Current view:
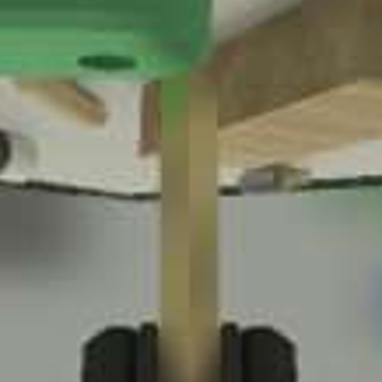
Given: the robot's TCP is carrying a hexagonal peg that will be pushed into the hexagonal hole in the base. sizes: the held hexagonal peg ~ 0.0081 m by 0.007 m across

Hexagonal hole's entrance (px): (107, 62)
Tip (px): (189, 84)
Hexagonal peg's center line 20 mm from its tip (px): (189, 236)
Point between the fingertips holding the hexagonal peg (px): (189, 334)
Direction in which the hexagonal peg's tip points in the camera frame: [0.00, -0.97, 0.25]
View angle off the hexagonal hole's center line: 75°
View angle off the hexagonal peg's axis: 65°
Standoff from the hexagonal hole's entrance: 3.2 mm
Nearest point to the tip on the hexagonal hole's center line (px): (105, 86)
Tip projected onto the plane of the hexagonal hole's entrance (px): (190, 60)
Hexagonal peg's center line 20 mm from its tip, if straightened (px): (183, 241)
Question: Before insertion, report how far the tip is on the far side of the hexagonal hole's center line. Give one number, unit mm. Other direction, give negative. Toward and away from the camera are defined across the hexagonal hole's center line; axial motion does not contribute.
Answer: -2.9
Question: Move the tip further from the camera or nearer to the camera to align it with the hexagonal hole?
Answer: Further
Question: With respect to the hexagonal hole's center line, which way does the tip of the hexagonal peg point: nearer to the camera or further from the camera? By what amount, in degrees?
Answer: Further, 11°
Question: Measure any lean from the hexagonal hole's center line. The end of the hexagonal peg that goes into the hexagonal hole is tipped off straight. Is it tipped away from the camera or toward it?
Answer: away
